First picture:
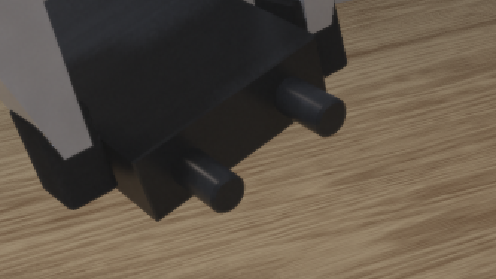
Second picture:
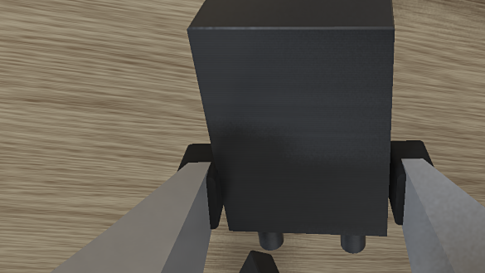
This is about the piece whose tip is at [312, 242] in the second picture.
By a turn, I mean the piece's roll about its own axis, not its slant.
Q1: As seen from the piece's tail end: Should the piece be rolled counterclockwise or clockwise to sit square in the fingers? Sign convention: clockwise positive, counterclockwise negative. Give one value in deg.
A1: -6

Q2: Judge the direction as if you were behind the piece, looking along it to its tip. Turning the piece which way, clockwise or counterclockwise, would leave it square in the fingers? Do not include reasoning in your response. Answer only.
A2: Counterclockwise

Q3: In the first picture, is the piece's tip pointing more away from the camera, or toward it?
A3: Toward

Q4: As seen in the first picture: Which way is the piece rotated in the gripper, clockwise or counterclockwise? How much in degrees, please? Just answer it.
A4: 6° counterclockwise
